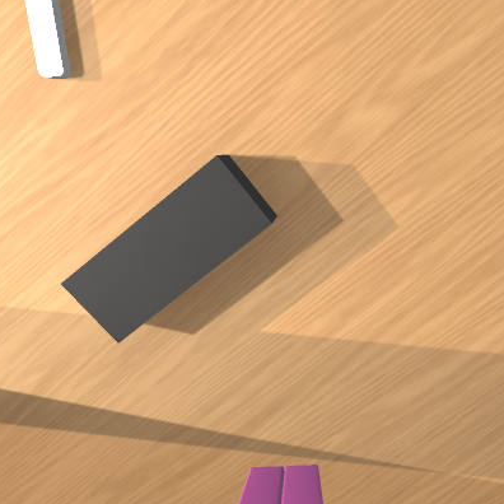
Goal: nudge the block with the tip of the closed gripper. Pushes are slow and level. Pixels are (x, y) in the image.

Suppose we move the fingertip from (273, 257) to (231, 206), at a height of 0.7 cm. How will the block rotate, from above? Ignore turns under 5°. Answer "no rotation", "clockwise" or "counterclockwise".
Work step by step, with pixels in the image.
In the image, it goes mostly up.
The center of mass is at (174, 248). Projected to the push's height, it's at (178, 245).
The push's line passes right of the center of mass.
Pushing up, right of the center of mass, turns it counterclockwise.
Answer: counterclockwise
